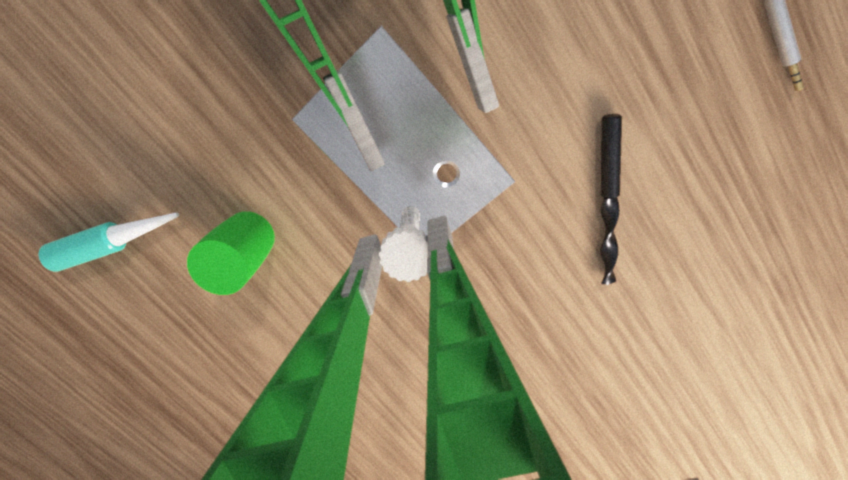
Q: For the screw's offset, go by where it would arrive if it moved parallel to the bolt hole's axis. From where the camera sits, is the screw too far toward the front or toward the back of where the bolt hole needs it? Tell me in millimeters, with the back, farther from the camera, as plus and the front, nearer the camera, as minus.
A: +12.0 mm
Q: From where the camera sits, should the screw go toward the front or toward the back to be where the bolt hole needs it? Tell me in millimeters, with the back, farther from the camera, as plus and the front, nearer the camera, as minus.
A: -12.0 mm
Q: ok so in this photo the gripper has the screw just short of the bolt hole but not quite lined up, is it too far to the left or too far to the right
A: too far to the left
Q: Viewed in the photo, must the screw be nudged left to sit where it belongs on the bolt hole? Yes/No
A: No
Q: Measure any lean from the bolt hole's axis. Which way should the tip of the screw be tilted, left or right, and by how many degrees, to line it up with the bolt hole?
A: Right, 2 degrees
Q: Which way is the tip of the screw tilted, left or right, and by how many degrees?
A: Left, 2 degrees
